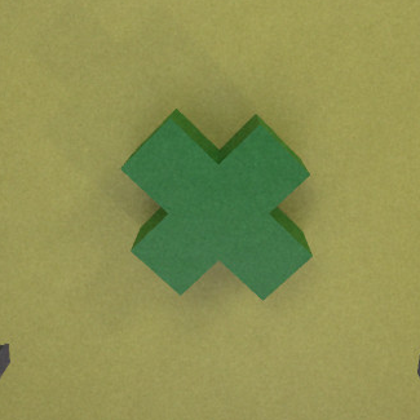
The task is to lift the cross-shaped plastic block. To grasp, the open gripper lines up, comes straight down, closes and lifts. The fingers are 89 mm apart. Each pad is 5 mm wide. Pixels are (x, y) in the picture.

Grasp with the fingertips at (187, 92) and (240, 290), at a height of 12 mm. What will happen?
It's held firmly, and lifts cleanly.
